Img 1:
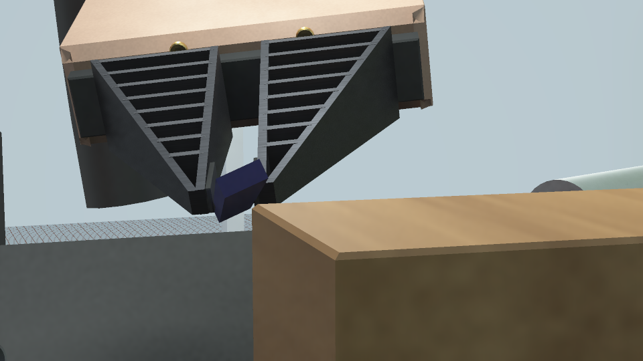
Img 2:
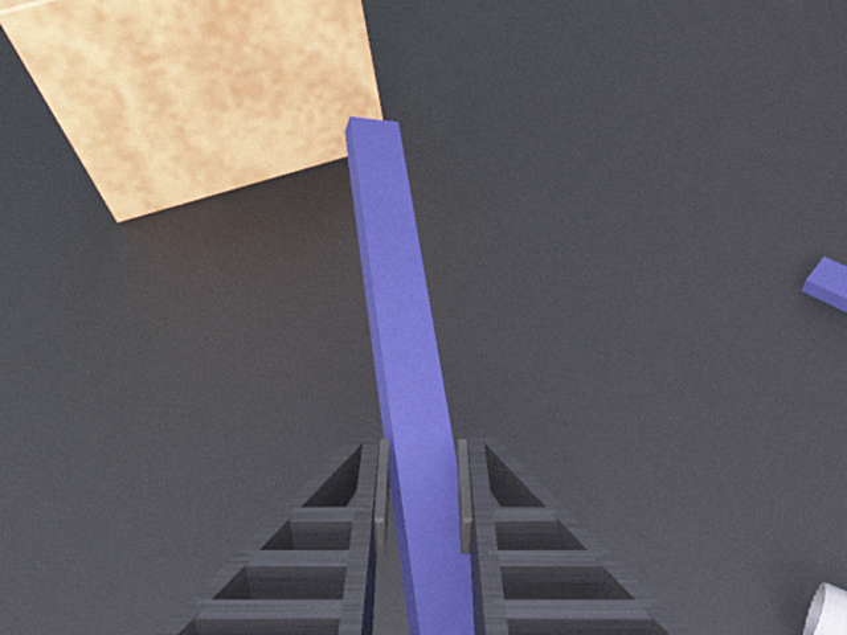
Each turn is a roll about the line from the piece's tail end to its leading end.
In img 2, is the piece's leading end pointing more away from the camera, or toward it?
away

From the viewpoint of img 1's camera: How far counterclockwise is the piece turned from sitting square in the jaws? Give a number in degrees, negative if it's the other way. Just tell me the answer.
+19.3
